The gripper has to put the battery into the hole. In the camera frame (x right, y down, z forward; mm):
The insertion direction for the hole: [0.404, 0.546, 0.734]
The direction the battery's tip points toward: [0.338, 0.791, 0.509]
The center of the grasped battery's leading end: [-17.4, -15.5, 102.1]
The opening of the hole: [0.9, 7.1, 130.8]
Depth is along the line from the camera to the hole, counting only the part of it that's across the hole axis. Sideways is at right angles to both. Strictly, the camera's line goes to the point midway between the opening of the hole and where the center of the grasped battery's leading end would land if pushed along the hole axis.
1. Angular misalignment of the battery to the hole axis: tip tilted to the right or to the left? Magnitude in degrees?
left, 12°

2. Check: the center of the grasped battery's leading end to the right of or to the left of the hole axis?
left

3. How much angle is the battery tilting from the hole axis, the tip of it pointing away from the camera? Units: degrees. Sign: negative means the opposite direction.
-15

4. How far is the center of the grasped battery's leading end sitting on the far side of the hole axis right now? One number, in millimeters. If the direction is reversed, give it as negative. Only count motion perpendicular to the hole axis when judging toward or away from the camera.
+1.9
